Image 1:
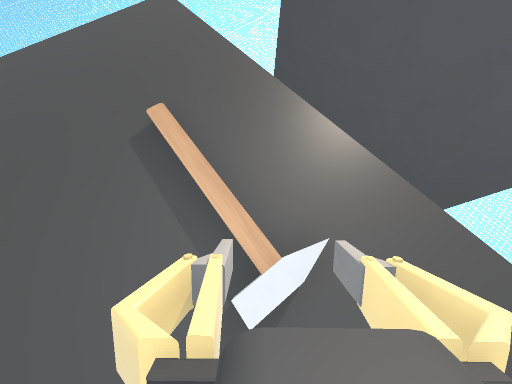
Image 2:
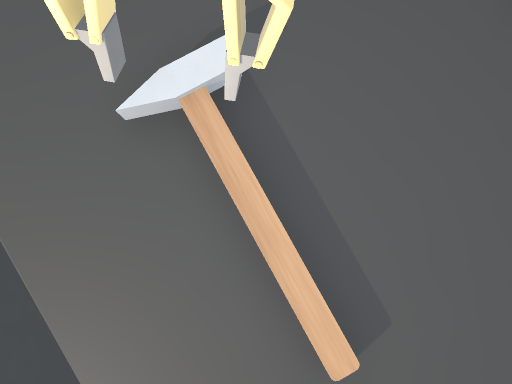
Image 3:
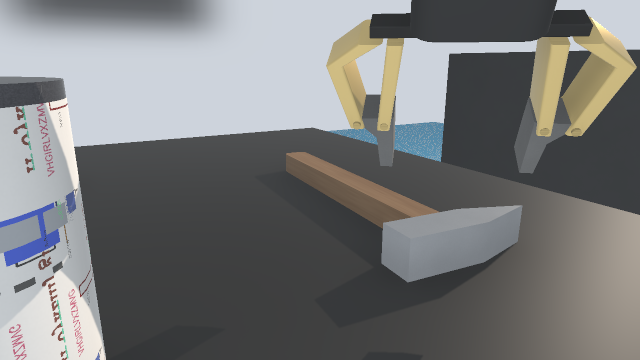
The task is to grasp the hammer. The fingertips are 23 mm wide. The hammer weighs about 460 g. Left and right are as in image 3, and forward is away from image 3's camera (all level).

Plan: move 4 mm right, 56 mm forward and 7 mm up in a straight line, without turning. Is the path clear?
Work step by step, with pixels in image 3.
Path of the gripper's tip: [453, 156] to [437, 130]
Height above the table: 59 mm to 67 mm
Nothing is in the way.
Answer: Yes.
